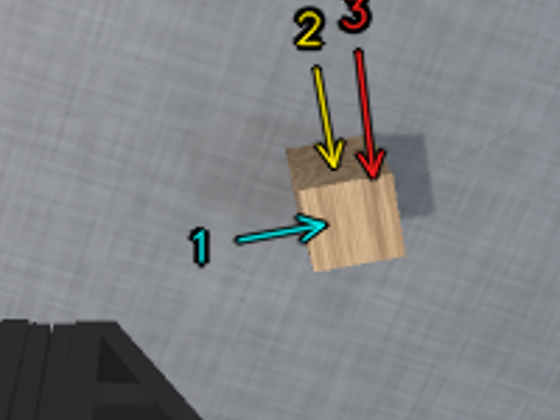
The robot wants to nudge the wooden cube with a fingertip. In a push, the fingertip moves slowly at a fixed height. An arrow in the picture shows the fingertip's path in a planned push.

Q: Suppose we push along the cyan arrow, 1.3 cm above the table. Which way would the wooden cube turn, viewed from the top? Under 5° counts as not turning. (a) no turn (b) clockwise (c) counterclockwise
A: c

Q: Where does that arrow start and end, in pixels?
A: From [238, 240] to [323, 225]
